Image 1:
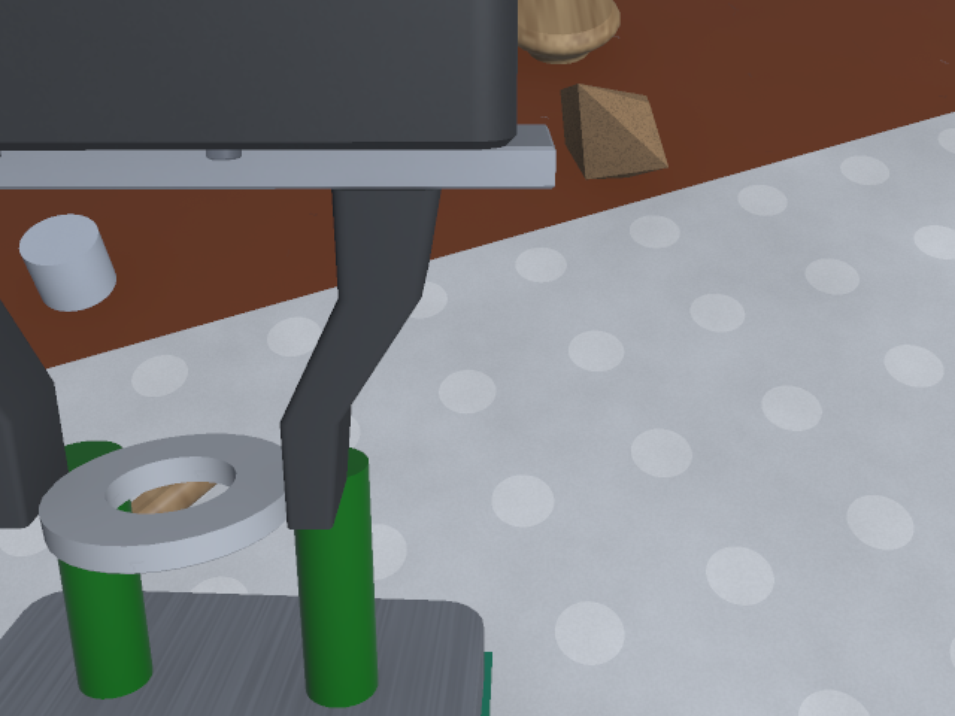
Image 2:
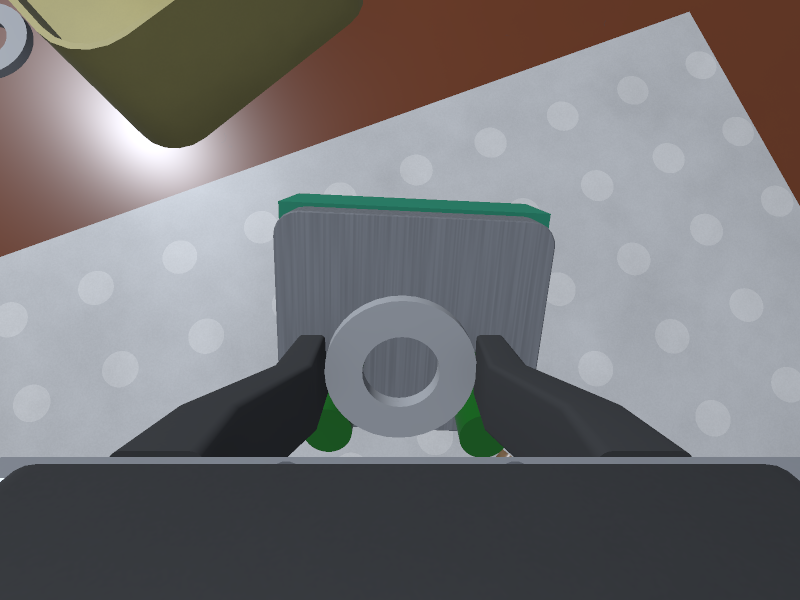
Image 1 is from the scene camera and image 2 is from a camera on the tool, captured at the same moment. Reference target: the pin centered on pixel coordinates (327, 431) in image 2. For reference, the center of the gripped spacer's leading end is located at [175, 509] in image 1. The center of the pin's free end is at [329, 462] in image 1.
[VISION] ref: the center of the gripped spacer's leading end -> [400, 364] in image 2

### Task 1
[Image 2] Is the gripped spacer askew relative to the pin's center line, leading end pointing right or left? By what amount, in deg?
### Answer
3° left
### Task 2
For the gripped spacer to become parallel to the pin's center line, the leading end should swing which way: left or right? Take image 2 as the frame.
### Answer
Right
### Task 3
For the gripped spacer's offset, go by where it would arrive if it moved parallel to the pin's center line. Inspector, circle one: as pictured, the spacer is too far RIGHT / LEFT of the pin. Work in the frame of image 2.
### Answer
Right
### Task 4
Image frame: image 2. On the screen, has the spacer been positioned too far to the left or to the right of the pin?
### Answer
It has been positioned too far to the right.
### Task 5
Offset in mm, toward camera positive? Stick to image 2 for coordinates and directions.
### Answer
27.4 mm
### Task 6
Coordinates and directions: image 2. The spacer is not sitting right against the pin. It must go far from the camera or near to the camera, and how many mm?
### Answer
Far from the camera, by 27.4 mm.
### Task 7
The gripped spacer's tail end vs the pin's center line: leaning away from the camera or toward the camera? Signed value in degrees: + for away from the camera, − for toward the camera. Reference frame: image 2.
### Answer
0
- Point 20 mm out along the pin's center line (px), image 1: [323, 366]
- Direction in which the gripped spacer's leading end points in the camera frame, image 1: [0.05, 0.94, 0.33]
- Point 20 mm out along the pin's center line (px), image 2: [315, 474]
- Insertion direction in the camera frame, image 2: [0.00, -0.31, 0.95]
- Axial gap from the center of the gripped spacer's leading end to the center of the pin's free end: 2.6 mm
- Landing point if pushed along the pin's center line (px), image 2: [400, 361]
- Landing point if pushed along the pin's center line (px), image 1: [177, 522]
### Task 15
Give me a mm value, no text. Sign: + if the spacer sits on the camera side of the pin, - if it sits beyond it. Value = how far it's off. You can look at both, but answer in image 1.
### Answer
17.7
